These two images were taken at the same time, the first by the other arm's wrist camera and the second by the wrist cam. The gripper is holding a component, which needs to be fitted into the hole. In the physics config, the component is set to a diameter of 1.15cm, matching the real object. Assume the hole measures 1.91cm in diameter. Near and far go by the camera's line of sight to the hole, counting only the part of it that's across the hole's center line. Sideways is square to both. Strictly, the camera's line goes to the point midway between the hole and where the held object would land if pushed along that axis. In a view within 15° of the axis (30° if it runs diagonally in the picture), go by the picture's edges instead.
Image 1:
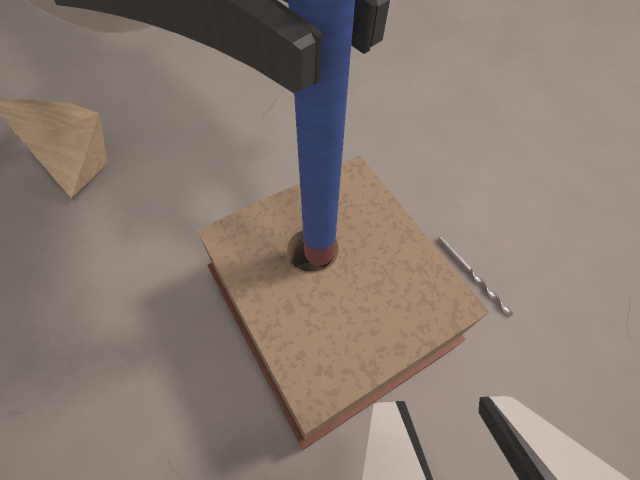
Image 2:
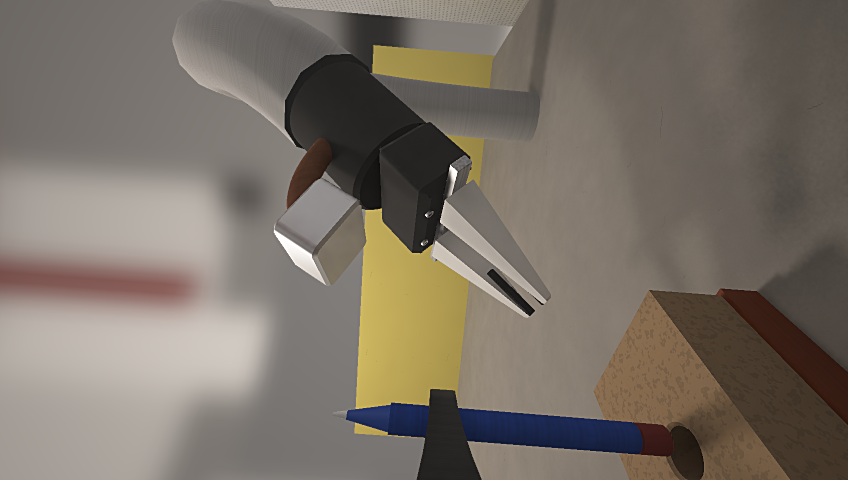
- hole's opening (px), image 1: [310, 248]
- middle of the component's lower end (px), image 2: [665, 440]
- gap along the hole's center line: 3.6 mm
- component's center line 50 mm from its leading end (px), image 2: [544, 430]
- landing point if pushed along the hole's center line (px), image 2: [674, 441]
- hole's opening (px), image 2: [682, 452]
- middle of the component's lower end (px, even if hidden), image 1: [319, 252]
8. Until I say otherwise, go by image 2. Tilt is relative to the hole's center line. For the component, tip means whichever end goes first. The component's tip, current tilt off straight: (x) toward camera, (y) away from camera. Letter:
y
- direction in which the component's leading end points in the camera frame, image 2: [0.99, 0.10, 0.04]
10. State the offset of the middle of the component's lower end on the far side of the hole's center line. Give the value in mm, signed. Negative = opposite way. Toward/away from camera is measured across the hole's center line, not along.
3.1
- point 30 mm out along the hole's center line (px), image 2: [606, 447]
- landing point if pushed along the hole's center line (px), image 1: [319, 256]
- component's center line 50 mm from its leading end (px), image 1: [320, 171]
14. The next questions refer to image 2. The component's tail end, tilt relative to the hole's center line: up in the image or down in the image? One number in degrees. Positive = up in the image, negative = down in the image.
0.5
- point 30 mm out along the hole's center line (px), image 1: [312, 206]
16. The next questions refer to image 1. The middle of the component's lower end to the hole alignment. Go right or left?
left
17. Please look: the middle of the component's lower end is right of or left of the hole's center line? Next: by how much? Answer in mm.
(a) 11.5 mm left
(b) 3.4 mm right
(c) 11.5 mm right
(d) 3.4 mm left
b
